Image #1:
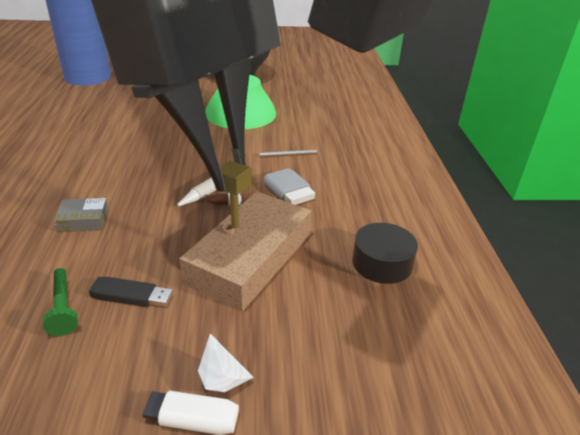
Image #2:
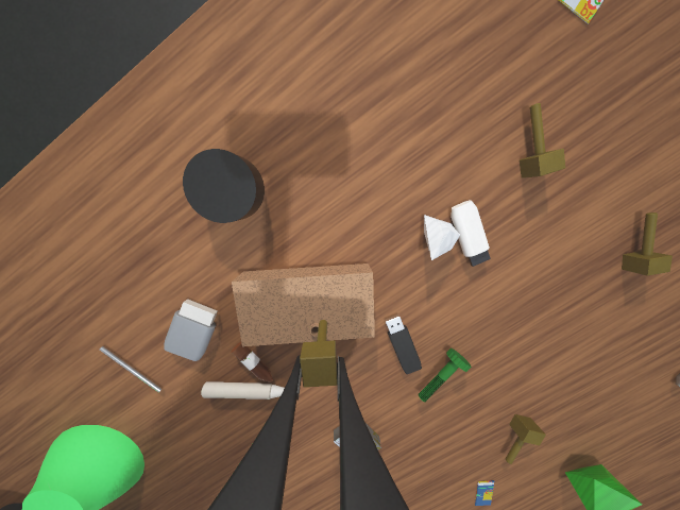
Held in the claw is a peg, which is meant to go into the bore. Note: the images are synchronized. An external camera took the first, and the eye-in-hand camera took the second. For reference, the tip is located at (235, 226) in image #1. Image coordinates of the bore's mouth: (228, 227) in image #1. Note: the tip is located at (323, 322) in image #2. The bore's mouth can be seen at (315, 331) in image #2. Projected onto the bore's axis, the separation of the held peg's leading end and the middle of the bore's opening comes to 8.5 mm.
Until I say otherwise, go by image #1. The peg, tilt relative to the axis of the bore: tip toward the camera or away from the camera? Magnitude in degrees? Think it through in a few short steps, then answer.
Tip at (235, 226)
30 mm back along its center line: (233, 188)
If it were straight, that would be at (234, 189)
The difference has a component of 0.9 px away from the camera
At about 0.86 px/mm, that's 0.9 / 0.86 = 1.0 mm
Its rear end leans asin(1.0 / 30) = 2° that way, so its tip points toward the camera
Final answer: 2 degrees toward
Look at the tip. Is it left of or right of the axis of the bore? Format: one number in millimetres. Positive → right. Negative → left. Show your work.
Tip at (235, 226), bore at (228, 227)
Gap along the axis ≈ 8.5 mm
Pushed straight in, it lands at (235, 236)
Its miss has a component of 7.0 px right
Scale that way ≈ 1.45 px/mm
Offset = 7.0 / 1.45 = 4.8 mm
Final answer: +4.8
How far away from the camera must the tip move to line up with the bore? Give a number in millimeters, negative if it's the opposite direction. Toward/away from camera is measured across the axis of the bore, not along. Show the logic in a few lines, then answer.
Image #1: tip at (235, 226), bore at (228, 227)
Image #2: tip at (323, 322), bore at (315, 331)
Let g be the gap along the axis, d the offset away from image #1's camera, and s the offset to the right in image #1
s ≈ 4.8 mm
In image #1 it looks -0.1 mm out along the axis: 0.79 g + 0.61 d - 0.01 s = -0.1
In image #2 it looks 4.2 mm across the axis (right is positive): -0.69 d - 0.72 s = 4.2
Solving: g = 8.5 mm, d = -11.1 mm
Final answer: +11.1
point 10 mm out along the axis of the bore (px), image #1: (228, 215)
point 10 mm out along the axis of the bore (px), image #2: (314, 339)
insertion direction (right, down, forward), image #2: [-0.04, -0.23, 0.97]
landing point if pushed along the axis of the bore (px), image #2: (323, 316)
